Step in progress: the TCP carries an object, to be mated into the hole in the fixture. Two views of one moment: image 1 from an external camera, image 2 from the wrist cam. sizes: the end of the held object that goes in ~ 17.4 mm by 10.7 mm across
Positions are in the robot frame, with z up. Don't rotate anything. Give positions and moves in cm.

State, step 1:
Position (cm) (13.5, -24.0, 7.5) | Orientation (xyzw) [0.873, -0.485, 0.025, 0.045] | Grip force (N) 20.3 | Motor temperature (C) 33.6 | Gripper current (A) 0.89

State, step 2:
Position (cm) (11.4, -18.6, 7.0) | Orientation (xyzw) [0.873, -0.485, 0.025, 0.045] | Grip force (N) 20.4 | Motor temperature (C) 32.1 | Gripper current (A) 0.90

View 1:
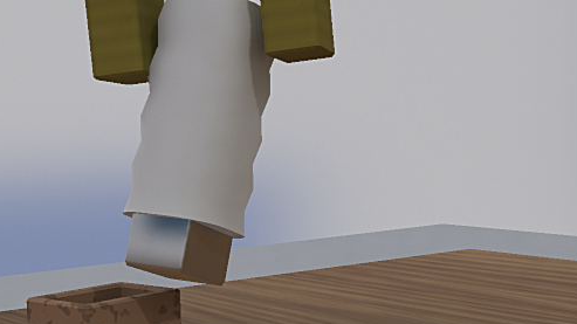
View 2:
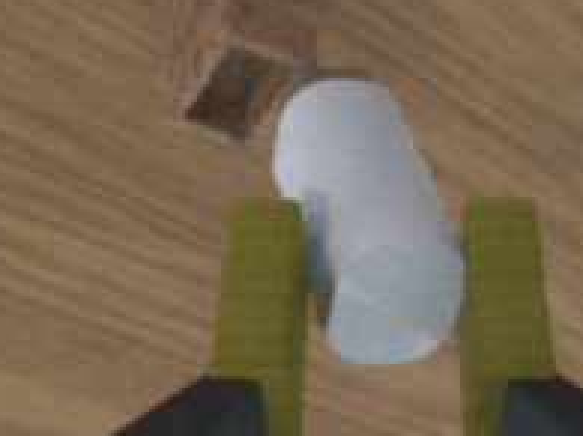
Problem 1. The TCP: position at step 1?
(13.5, -24.0, 7.5)

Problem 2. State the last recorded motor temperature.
32.1 C

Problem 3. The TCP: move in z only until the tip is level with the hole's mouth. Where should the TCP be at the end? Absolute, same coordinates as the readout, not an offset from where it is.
(11.4, -18.6, 6.7)

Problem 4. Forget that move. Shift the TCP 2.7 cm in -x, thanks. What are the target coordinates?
(8.7, -18.6, 7.0)
